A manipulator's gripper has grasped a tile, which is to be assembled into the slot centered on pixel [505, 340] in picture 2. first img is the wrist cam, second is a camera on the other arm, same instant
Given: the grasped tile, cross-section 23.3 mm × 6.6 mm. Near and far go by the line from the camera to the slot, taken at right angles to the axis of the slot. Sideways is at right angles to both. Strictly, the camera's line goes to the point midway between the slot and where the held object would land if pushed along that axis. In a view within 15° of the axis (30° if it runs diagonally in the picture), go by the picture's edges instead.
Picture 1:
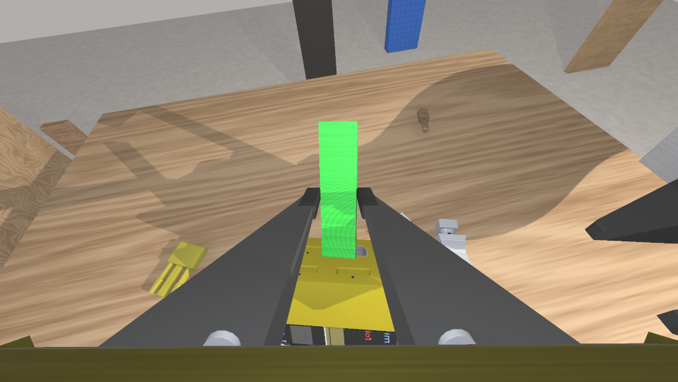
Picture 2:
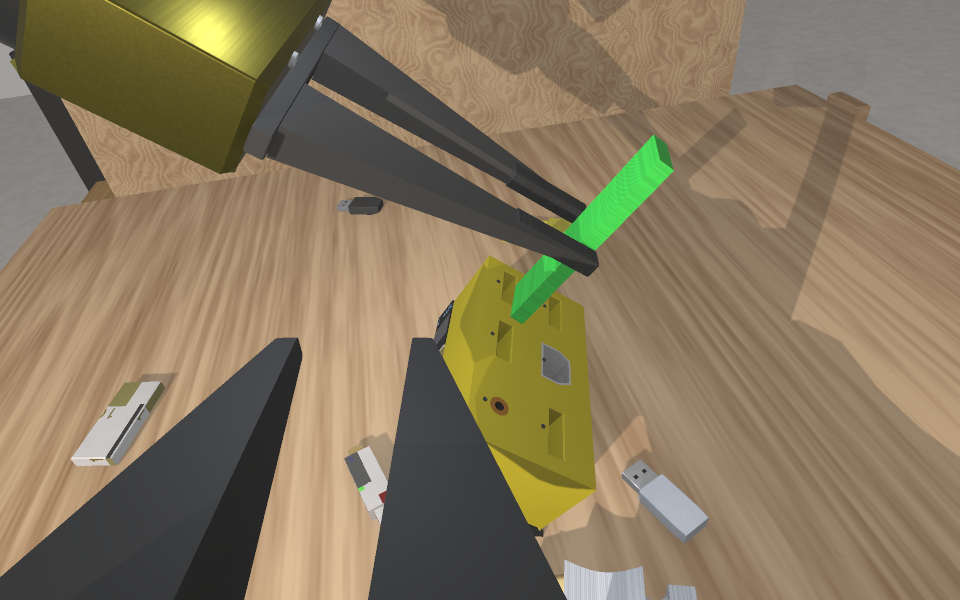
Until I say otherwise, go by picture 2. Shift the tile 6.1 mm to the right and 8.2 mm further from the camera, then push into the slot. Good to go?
Not yet. That move goes the wrong way. Turn the tile 4° anticlockwise, as seen from its back end. Move the tile 6.1 mm to the right and 8.2 mm nearer to the camera. Then slide it straight in.
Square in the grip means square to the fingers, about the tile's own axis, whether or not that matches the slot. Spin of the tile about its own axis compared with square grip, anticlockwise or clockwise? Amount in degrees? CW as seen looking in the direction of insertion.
9° clockwise
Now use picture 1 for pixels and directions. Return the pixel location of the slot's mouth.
(353, 271)
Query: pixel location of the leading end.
(339, 255)
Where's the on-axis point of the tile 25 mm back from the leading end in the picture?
(339, 222)
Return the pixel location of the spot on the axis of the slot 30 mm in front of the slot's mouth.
(353, 234)
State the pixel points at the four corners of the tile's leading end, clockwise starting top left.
(324, 251), (356, 254), (355, 259), (321, 256)
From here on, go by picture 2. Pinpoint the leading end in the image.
(518, 304)
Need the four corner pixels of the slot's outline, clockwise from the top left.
(500, 319), (512, 326), (510, 362), (496, 355)
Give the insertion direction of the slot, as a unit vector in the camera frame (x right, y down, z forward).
[-0.50, 0.64, 0.58]
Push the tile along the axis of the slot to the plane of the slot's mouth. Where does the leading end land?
(502, 323)
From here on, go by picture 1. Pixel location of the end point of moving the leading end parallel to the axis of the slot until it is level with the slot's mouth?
(339, 272)
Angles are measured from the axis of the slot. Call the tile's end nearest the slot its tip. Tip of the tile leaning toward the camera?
Yes
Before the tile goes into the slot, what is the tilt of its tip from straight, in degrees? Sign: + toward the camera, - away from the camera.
+2°
